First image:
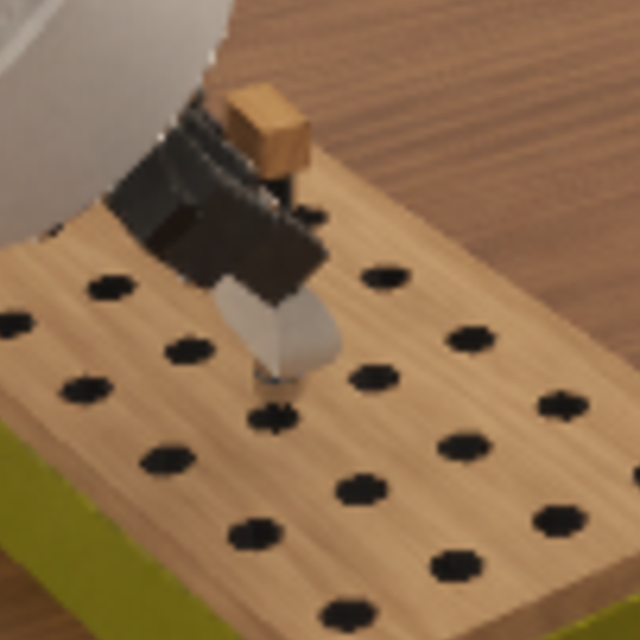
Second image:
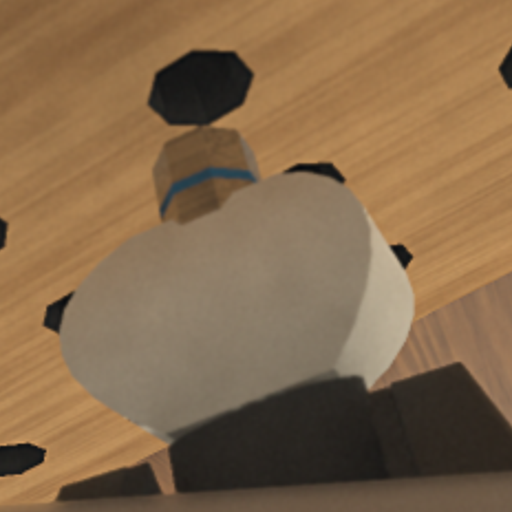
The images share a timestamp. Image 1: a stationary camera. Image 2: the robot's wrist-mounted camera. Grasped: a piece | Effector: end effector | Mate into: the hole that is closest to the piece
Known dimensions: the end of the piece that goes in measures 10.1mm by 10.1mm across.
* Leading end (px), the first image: (280, 390)
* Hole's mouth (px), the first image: (273, 418)
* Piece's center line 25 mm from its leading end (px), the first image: (275, 291)
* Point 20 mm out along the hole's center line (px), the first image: (265, 337)
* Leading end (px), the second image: (202, 157)
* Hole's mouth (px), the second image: (201, 89)
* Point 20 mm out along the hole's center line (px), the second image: (249, 233)
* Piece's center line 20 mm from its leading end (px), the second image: (242, 322)
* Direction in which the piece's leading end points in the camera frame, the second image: [-0.21, -0.78, 0.59]
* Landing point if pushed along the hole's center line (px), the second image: (185, 105)
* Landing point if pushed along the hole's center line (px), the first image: (283, 422)
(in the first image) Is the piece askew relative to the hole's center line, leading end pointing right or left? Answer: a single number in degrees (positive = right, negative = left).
-1.9
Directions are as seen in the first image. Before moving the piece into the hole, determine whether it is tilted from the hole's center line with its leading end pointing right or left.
Left
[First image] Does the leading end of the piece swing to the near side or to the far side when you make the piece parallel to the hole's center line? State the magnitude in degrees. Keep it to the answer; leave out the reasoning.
3.0 degrees to the near side
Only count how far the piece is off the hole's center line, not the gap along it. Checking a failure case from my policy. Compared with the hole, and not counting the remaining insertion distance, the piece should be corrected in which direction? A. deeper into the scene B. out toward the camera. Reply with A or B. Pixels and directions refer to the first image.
A
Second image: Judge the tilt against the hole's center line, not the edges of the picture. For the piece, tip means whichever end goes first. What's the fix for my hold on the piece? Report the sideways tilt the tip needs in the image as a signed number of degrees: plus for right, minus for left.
-3.2°
